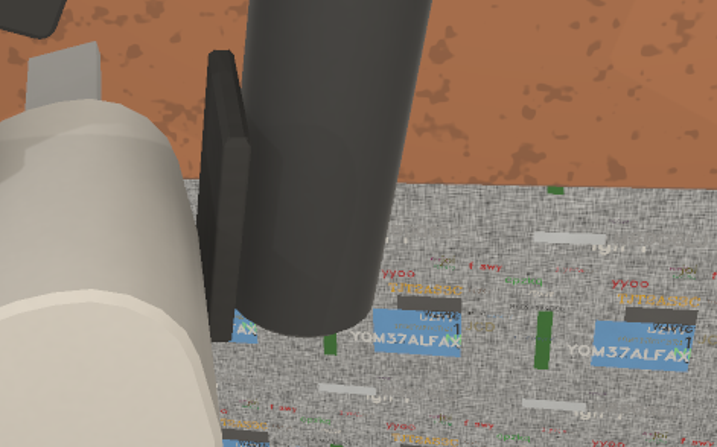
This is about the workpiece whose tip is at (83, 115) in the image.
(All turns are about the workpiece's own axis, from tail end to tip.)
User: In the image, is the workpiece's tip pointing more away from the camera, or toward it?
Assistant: Away
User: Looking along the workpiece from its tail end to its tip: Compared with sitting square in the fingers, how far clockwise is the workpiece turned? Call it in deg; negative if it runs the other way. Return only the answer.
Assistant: -16
